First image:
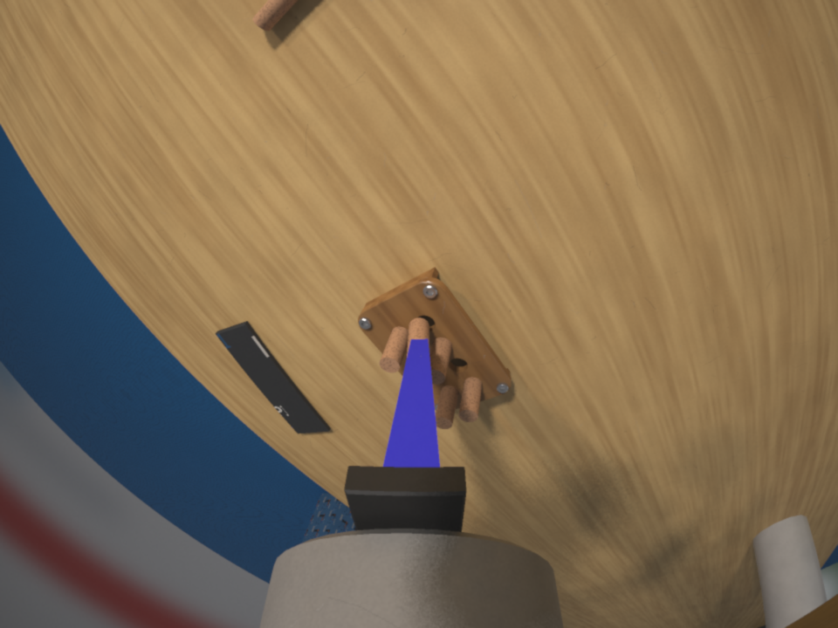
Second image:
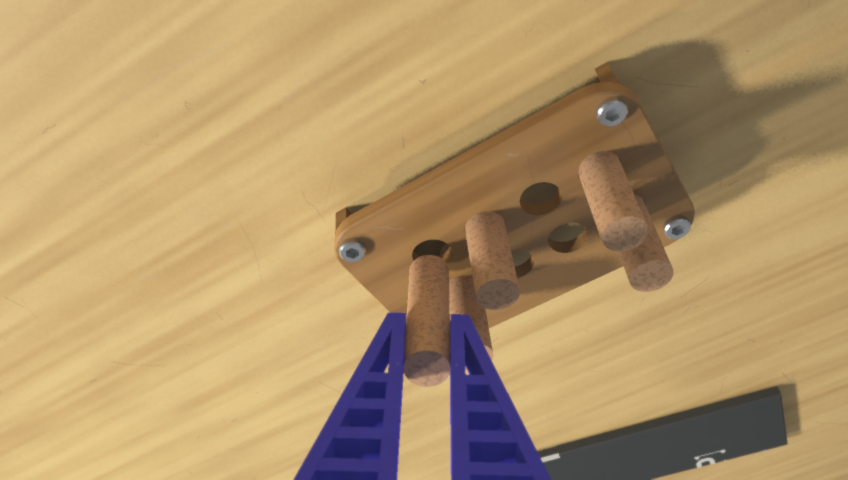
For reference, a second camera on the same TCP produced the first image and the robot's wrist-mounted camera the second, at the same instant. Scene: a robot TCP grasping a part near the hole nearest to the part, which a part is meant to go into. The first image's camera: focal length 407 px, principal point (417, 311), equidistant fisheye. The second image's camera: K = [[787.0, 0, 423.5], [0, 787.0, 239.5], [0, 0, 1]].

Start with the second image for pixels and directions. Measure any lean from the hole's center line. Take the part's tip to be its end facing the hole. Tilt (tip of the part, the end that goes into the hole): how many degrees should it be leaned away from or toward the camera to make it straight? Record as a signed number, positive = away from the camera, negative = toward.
-11°

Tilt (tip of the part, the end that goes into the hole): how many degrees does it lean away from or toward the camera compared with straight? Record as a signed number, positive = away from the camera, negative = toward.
11°

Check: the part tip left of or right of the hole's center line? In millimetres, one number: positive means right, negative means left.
-1

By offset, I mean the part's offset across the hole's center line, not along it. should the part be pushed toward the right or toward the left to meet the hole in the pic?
toward the right

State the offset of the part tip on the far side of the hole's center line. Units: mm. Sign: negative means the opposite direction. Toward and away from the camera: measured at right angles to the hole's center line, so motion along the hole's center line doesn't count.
2

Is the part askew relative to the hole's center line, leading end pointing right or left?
right

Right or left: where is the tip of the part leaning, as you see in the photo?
right
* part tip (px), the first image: (419, 326)
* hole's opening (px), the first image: (425, 323)
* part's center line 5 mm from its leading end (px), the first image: (418, 332)
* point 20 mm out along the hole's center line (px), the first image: (416, 352)
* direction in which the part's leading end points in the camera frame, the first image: [0.02, -0.51, 0.86]
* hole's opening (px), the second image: (432, 254)
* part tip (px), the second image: (429, 271)
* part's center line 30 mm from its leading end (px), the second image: (427, 355)
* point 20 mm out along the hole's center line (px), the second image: (439, 318)
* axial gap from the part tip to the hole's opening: 4 mm
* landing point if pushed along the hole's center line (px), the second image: (428, 261)
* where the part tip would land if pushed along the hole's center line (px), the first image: (420, 321)

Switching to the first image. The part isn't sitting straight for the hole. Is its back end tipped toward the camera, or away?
Toward

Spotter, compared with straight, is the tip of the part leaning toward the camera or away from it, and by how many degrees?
Away from the camera, 8°
